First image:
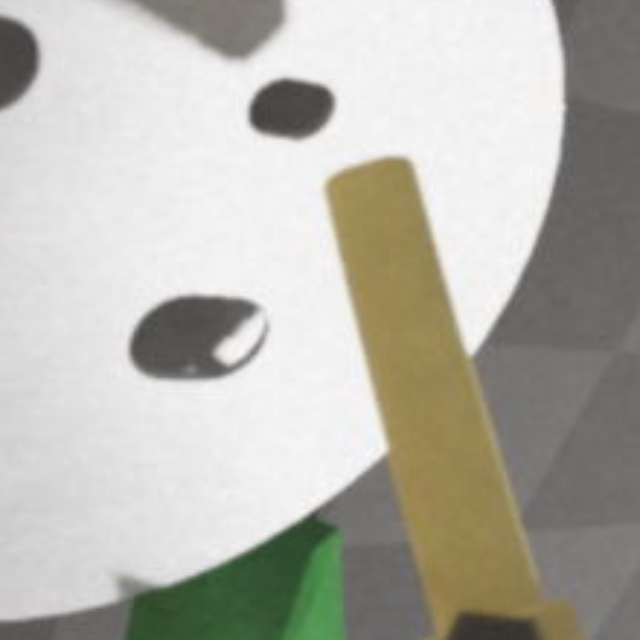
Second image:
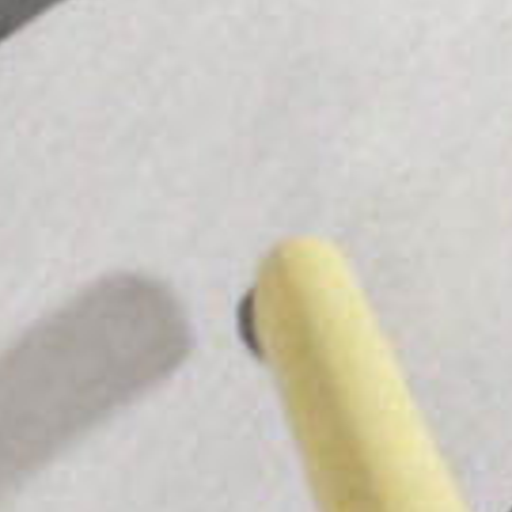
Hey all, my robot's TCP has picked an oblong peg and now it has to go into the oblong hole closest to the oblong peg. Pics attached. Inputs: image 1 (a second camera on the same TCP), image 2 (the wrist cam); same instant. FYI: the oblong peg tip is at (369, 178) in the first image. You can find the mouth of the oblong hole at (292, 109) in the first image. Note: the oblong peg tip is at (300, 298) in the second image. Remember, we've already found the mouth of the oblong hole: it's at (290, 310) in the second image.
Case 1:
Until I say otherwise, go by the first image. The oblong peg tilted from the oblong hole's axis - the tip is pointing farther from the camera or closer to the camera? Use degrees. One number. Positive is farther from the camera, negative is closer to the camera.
-12.9
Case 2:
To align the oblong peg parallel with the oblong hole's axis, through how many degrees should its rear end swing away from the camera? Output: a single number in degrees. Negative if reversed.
-12.9
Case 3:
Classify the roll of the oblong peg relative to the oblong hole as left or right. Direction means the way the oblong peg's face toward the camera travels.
left
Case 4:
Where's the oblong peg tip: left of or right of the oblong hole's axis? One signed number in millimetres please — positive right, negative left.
+2.7
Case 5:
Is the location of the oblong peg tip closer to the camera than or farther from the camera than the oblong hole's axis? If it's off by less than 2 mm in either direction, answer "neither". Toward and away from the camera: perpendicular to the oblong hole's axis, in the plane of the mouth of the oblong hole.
farther
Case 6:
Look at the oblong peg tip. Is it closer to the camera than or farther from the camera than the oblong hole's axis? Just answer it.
farther
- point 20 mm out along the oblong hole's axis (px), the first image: (351, 194)
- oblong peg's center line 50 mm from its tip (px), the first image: (477, 573)
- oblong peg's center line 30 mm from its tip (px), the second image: (369, 470)
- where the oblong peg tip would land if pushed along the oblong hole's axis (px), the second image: (322, 273)
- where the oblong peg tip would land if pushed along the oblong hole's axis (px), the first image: (323, 115)
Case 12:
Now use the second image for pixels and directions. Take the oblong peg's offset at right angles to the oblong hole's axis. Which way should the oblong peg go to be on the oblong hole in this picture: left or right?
left
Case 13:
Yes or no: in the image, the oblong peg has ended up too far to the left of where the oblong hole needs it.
No
